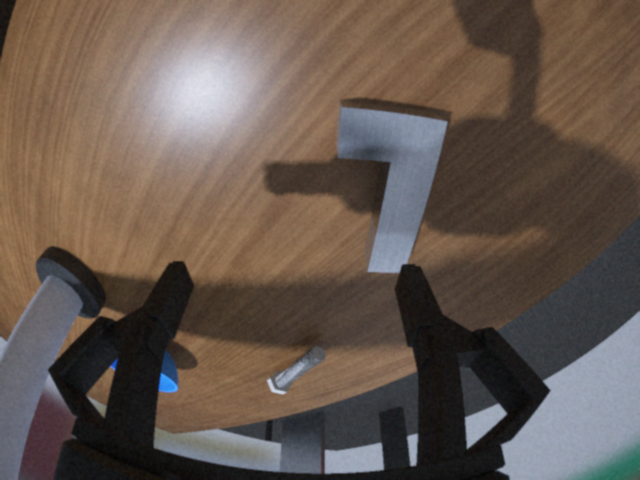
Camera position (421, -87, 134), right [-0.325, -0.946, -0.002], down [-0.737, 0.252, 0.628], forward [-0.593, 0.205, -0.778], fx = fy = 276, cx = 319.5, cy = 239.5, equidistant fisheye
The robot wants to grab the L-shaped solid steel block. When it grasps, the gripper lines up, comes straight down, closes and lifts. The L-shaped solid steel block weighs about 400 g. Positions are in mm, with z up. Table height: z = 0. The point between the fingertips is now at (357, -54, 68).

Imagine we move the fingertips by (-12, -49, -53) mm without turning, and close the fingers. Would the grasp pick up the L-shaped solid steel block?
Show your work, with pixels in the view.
Open fingertips: (323, 190) and (464, 196)
Their height above the table: 15 mm
Way in: clear.
The fingers overlap it by 4 mm from their tips.
Width at the pads: 23 mm
Once gripped, the pads press on it head-on.
Weight: about 400 g
Center of mass: (393, 185), 5 mm horizontally from the middle of where it's gripped
The pads can hold that.
Answer: Yes.

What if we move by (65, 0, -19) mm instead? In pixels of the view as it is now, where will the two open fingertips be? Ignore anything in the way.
(122, 108) and (343, 84)

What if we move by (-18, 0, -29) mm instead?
(230, 255) and (390, 257)
